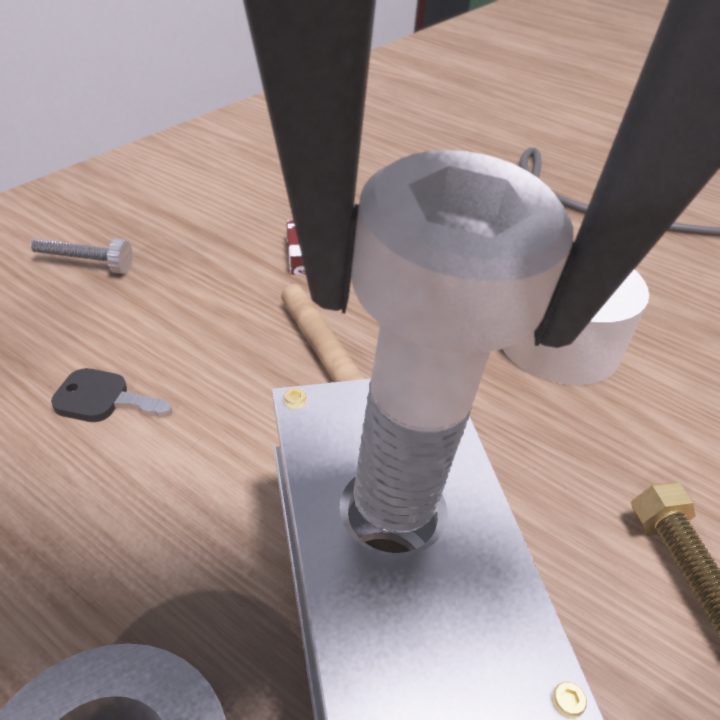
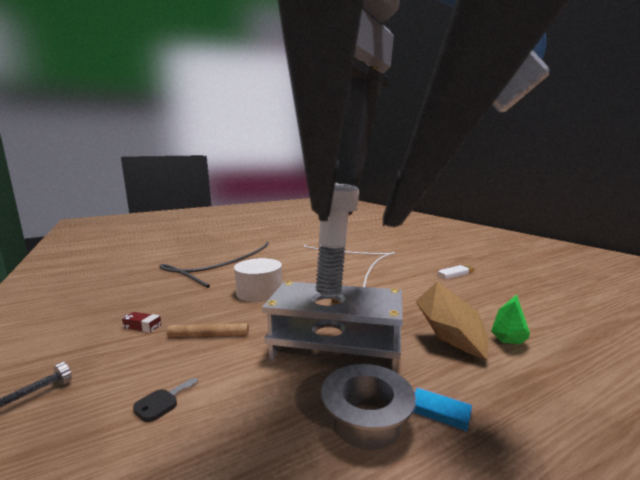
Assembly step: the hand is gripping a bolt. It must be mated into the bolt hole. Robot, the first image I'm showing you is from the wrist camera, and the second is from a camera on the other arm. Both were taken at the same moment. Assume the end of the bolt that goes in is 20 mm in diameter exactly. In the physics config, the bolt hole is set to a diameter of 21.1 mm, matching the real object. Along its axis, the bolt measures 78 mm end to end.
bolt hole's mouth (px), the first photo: (393, 508)
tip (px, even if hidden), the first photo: (395, 495)
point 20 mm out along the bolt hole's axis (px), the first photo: (403, 452)
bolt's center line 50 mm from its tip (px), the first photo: (434, 339)
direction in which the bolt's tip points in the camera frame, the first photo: [-0.10, 0.68, 0.73]
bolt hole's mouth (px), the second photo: (328, 298)
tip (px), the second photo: (328, 292)
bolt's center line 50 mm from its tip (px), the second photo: (333, 225)
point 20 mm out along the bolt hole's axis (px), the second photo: (328, 272)
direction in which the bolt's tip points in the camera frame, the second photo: [-0.06, 0.97, 0.25]
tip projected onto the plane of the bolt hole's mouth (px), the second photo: (328, 298)
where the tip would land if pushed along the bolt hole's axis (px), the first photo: (393, 508)

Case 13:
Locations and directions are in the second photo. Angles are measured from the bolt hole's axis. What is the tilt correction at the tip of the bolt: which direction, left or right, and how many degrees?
Right, 5°

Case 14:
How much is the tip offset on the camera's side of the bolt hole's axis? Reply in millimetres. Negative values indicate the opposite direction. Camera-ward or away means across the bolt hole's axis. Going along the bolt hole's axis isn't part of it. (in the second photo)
0.1
